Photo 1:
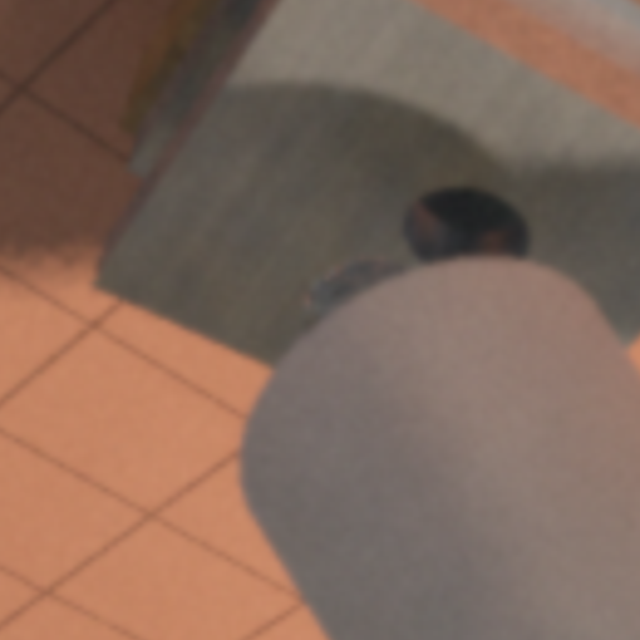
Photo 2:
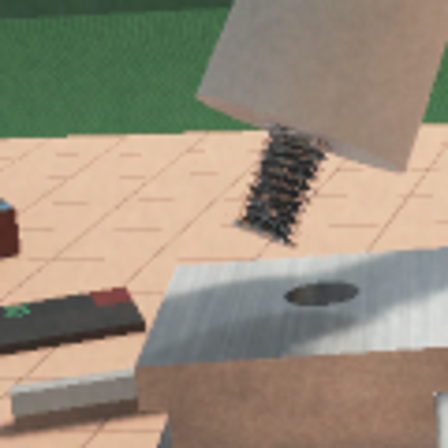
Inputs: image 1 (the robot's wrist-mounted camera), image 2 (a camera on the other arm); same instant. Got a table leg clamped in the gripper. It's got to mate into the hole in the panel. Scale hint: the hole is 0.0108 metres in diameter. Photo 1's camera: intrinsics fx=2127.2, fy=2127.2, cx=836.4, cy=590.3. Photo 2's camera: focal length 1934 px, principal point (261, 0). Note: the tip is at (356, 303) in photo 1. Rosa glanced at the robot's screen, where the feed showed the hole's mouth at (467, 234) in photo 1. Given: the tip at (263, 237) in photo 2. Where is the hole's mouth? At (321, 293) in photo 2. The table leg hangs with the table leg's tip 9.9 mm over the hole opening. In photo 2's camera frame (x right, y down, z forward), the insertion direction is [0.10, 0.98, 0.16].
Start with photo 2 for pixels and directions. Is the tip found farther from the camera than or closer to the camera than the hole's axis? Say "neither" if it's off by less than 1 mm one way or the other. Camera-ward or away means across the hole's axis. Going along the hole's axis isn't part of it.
Closer

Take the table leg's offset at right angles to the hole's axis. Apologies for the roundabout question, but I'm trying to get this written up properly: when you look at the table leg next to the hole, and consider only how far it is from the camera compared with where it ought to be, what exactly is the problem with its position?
It's too close to the camera

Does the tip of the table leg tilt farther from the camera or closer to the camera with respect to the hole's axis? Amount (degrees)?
17.6° closer

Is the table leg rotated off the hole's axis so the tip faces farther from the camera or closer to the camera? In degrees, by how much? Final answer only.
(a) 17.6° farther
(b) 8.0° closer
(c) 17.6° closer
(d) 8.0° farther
c

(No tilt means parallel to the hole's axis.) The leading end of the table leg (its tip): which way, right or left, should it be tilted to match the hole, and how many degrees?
Right, 25.6°

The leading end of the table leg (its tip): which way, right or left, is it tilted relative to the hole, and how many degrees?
Left, 25.6°
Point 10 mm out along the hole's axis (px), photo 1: (454, 318)
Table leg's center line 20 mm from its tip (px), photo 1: (458, 462)
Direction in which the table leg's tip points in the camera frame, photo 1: [-0.51, -0.68, 0.53]
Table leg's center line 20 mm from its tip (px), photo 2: (311, 102)
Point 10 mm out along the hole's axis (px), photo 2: (315, 225)
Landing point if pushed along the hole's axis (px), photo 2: (269, 305)
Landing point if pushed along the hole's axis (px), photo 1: (372, 220)

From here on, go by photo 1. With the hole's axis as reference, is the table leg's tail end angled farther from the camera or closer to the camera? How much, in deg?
9.5° closer

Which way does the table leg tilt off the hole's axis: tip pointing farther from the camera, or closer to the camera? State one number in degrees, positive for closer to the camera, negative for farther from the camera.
-9.5
